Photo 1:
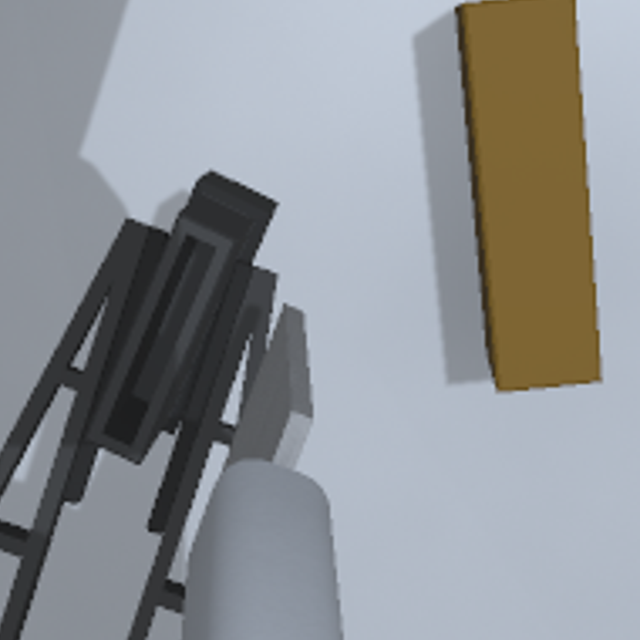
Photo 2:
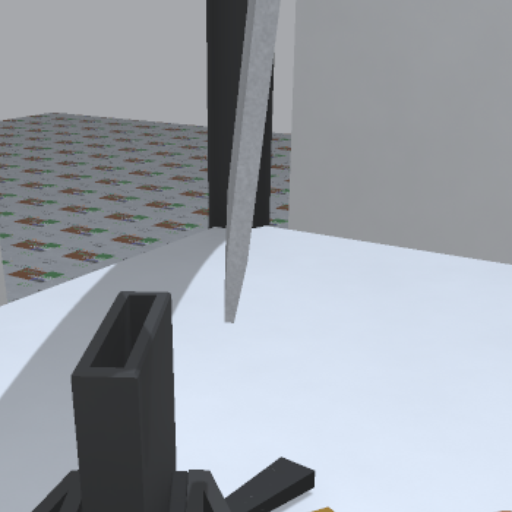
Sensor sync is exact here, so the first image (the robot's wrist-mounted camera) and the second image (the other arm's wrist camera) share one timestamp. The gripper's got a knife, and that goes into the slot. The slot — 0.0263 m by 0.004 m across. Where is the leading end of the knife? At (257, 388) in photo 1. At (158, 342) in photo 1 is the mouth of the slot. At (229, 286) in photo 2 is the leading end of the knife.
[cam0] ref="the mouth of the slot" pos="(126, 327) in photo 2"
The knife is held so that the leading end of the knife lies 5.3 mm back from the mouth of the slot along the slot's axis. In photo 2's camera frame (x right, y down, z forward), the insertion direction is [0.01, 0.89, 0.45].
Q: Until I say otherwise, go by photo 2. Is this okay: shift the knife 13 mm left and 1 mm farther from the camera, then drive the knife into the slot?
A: Not yet. Tilt the knife's tail end 6 degrees left and 6 degrees farther from the camera, pivoting on its tip. Turn it 4 degrees clockwise, as seen from its tail end. Then make that move, and slide it straight in.
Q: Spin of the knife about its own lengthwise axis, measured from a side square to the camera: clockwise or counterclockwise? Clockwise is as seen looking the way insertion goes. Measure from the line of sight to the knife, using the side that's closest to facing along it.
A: Counterclockwise
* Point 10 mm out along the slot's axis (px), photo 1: (148, 354)
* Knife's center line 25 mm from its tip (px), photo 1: (257, 454)
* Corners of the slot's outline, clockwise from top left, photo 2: (129, 294), (156, 294), (124, 367), (89, 366)
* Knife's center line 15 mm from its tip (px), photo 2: (243, 164)
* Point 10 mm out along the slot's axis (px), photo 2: (122, 249)
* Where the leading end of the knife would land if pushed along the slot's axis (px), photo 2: (229, 326)
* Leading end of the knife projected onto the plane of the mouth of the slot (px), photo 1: (260, 381)
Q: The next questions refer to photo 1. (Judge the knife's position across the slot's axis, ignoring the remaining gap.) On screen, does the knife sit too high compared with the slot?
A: No
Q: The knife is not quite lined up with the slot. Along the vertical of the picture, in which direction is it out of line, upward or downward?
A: Downward
